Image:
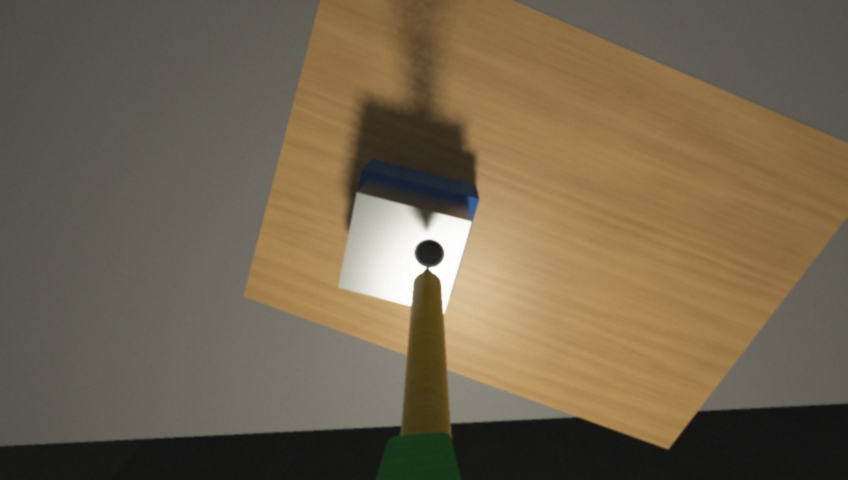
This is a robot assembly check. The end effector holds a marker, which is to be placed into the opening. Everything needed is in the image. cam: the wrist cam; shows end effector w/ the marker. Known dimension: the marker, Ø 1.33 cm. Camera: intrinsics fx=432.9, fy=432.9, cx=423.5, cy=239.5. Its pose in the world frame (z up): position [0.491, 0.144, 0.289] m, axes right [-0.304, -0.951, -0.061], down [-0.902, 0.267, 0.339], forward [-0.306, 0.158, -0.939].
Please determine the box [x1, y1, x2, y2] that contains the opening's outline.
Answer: [416, 241, 442, 265]
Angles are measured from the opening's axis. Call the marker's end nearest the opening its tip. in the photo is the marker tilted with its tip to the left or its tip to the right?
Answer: left
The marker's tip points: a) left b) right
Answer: a
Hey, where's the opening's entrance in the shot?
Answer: [429, 253]
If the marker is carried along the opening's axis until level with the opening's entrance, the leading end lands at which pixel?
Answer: [429, 253]
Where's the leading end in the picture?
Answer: [427, 268]
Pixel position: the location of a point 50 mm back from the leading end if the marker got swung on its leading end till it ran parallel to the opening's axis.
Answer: [420, 320]
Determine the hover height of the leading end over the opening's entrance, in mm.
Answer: 20.3 mm
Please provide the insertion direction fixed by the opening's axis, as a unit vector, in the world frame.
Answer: [0.00, 0.00, -1.00]
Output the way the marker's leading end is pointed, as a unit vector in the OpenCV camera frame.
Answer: [0.01, -0.34, 0.94]
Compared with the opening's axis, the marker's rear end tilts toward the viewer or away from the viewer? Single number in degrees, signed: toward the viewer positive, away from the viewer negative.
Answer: 0
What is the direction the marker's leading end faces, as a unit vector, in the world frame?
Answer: [0.01, 0.05, -1.00]
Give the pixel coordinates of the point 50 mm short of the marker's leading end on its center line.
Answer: [426, 320]
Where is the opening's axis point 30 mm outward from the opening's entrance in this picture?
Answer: [426, 276]
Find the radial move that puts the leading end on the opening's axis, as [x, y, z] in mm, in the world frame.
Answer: [0.0, 0.0, 0.0]
